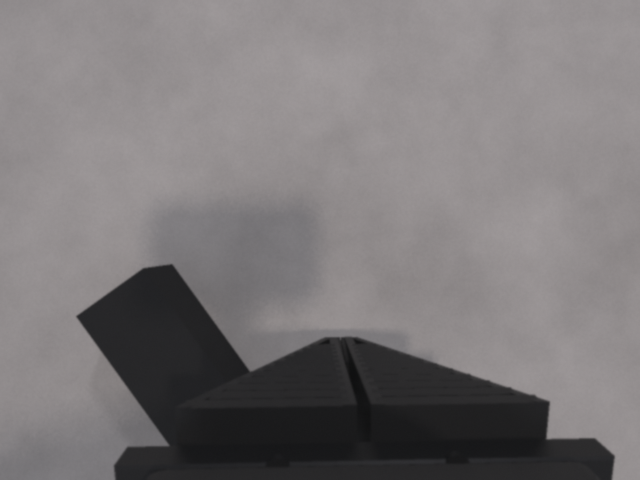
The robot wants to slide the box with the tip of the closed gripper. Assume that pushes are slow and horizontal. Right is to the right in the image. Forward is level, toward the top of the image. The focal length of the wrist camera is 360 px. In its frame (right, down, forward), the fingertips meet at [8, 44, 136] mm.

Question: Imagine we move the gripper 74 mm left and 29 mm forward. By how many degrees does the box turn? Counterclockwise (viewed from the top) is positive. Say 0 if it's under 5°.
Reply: 24

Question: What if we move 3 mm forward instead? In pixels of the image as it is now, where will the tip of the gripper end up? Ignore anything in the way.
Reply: [340, 348]

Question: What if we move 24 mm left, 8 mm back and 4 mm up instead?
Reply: [275, 381]

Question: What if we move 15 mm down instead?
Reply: [337, 344]
